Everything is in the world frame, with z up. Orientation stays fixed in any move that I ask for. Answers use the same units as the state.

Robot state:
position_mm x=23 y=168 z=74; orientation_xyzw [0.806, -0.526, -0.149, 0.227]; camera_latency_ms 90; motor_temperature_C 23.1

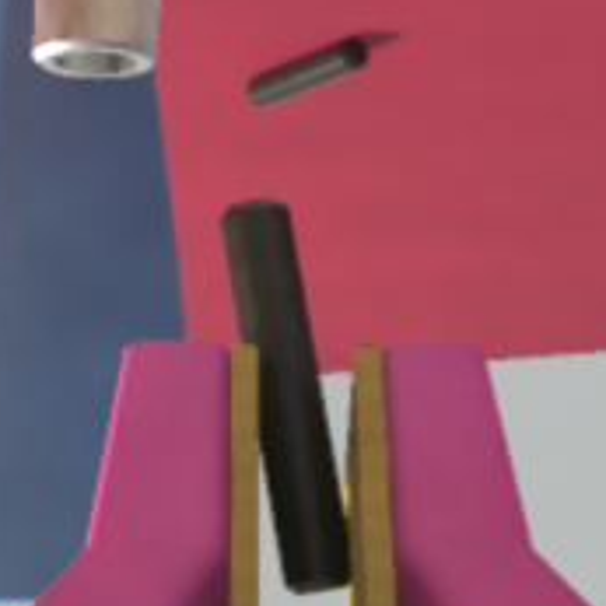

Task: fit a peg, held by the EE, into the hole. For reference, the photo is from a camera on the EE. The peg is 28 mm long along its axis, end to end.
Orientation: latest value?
[0.806, -0.526, -0.149, 0.227]
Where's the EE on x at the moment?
23
